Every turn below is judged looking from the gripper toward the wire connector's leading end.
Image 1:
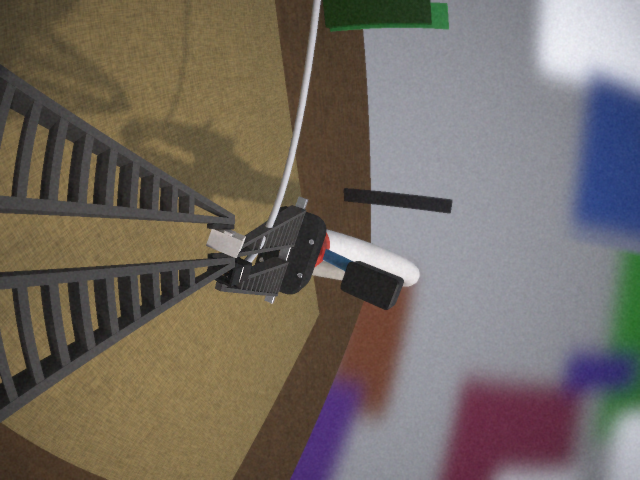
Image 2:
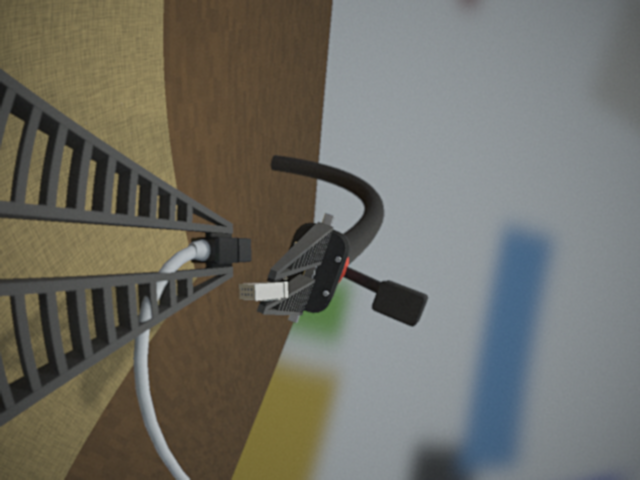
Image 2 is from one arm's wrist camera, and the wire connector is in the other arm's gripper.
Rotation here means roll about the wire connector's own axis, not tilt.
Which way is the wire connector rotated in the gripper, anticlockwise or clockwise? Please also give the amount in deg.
22° clockwise

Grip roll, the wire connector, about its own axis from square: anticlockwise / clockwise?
clockwise

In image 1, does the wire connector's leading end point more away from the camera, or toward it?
away
